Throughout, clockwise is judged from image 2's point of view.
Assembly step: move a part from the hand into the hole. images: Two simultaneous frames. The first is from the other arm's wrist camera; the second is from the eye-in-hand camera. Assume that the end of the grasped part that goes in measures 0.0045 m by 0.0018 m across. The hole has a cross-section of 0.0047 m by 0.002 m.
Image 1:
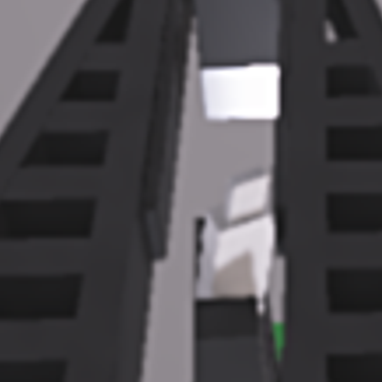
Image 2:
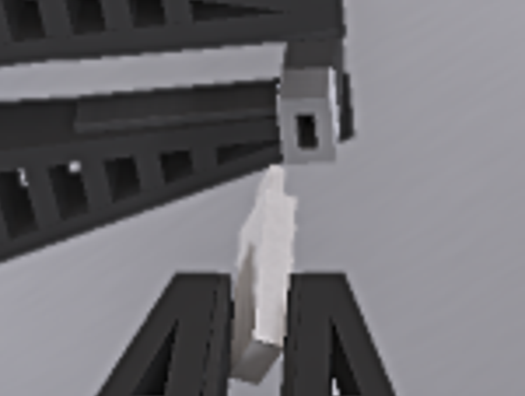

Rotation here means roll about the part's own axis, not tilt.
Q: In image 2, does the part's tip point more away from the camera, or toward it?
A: Away
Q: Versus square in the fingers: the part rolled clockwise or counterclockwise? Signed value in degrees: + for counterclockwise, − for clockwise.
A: -26
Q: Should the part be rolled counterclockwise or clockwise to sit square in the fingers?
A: Counterclockwise
